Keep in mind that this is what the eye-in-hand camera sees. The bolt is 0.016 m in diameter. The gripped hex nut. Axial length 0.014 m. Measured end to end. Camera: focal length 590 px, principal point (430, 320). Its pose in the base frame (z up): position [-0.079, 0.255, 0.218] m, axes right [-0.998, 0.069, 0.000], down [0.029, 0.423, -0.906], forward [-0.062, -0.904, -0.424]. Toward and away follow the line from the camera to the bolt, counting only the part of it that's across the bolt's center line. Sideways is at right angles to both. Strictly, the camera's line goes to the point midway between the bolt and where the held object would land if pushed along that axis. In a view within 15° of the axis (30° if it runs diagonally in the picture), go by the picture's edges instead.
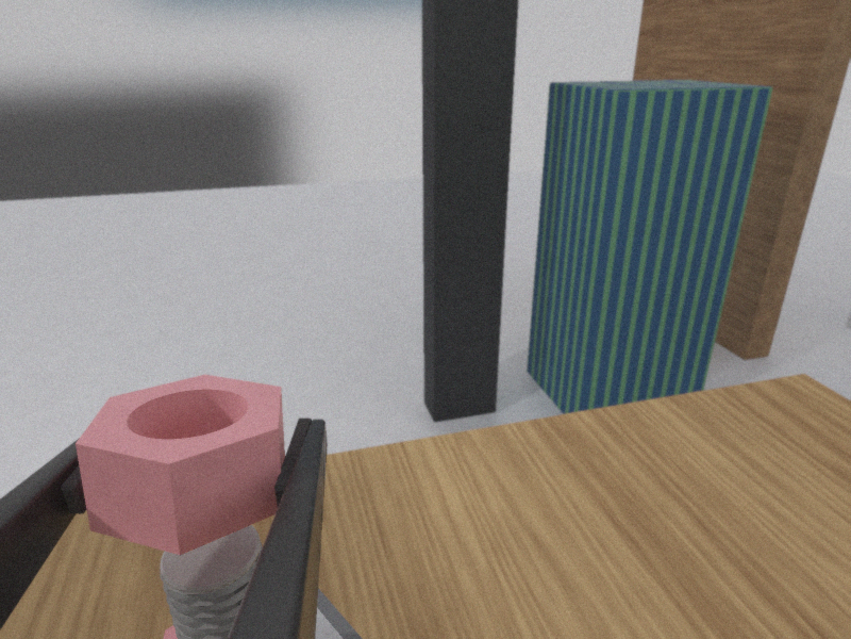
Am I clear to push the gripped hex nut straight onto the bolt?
Not yet. Swing the gripped hex nut's top 5 deg left and 7 deg closer to the camera, pivoting on its lower end. Then push it straight on.

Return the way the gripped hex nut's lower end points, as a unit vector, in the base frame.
[0.03, 0.14, -0.99]

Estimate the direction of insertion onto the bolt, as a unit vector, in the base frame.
[0.00, 0.00, -1.00]

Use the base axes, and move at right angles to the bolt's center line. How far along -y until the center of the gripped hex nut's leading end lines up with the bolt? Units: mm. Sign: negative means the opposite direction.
0.1
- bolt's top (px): (210, 549)
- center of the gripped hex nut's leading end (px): (198, 493)
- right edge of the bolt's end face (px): (256, 534)
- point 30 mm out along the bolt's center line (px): (177, 391)
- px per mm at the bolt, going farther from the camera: 4.4
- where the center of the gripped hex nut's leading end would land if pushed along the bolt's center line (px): (210, 550)
